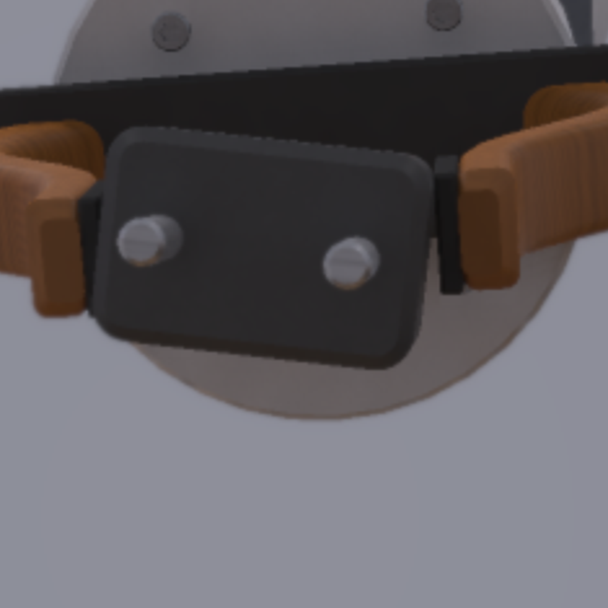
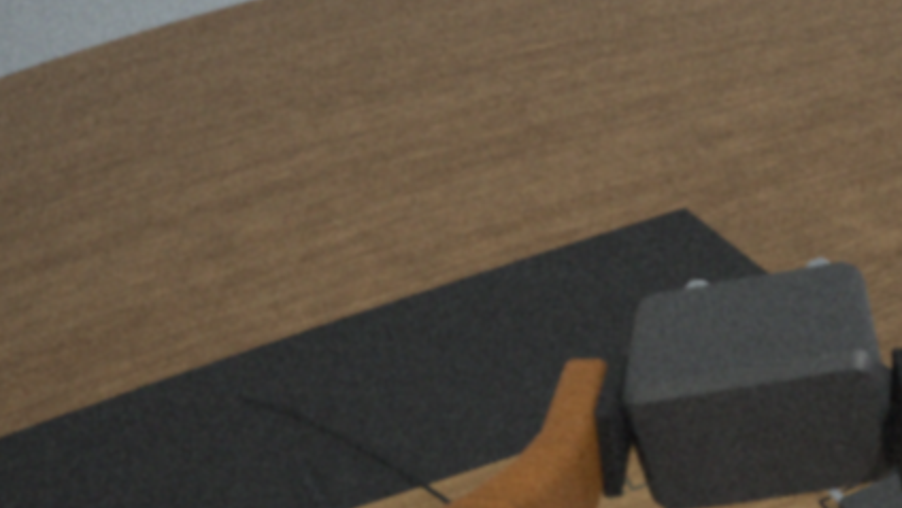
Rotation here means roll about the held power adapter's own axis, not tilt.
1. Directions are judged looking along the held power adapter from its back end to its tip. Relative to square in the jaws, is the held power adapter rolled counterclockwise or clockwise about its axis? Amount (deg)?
Counterclockwise, 10°

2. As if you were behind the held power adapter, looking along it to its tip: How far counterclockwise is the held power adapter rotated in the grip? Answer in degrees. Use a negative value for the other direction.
10
